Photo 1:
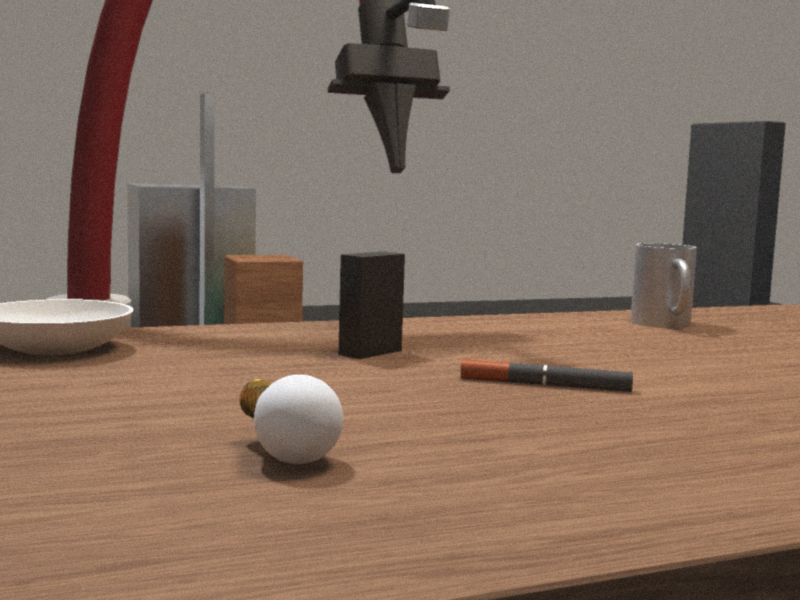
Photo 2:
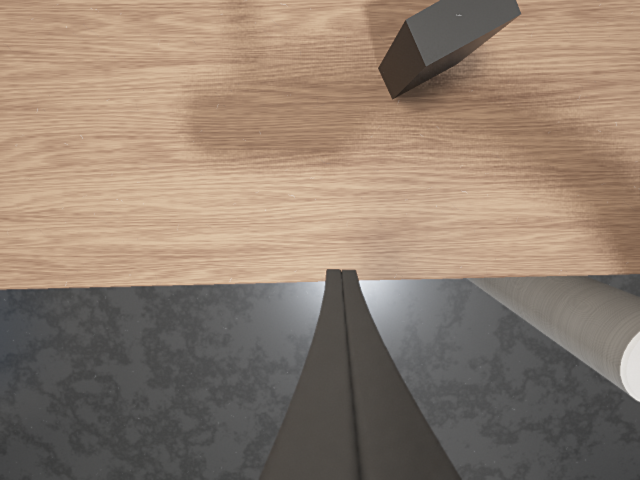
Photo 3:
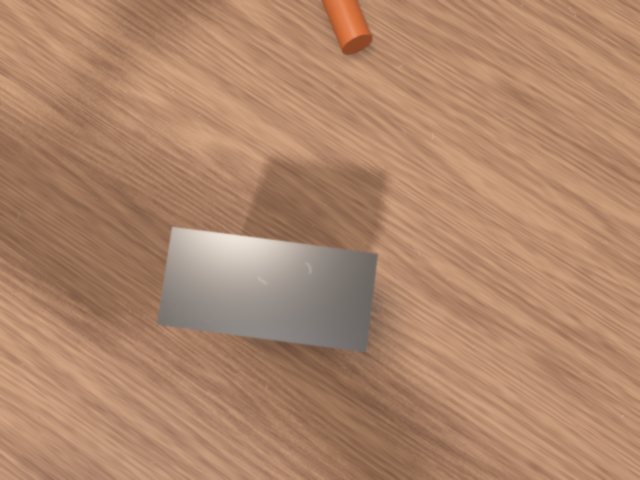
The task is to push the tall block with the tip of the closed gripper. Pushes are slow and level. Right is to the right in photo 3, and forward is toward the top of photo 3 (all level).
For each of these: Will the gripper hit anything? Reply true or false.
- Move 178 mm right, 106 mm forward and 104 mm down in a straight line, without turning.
true
